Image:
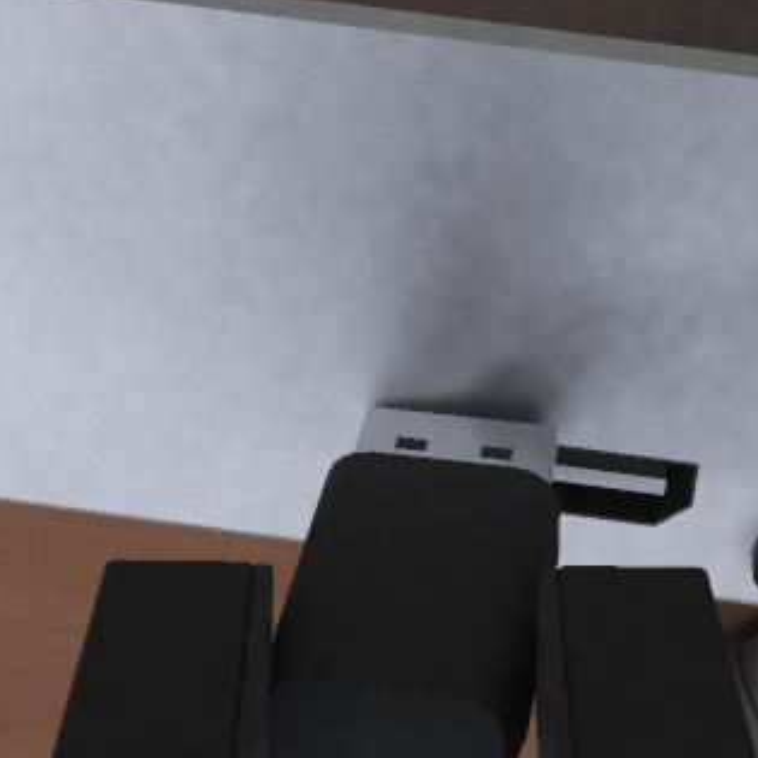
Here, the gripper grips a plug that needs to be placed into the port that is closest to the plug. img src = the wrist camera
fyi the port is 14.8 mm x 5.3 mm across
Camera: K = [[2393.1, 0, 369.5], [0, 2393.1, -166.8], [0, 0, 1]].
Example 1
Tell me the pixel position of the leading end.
(462, 440)
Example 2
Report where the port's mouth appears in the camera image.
(590, 483)
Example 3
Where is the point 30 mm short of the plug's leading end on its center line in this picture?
(390, 723)
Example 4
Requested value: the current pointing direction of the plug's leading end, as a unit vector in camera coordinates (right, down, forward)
[0.18, -0.35, 0.92]
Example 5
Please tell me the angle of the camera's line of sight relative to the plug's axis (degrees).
36 deg
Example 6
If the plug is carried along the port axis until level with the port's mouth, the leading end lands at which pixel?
(462, 433)
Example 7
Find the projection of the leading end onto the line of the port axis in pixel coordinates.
(590, 490)
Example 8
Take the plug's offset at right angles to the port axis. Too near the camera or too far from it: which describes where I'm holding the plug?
Too near the camera.
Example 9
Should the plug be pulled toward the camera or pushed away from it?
pushed
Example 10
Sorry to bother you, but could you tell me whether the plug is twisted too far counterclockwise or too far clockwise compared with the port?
Counterclockwise
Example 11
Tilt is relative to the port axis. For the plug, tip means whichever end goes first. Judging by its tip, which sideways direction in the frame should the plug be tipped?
Left
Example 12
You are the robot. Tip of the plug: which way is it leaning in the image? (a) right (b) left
a
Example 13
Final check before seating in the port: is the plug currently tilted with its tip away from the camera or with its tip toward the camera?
It is tilted with its tip 2° toward the camera.
